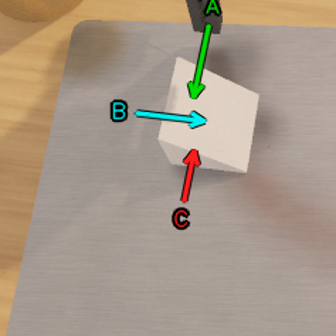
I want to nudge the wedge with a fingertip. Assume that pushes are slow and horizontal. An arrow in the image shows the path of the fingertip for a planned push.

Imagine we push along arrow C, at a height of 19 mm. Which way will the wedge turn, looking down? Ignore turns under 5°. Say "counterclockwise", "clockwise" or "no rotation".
no rotation
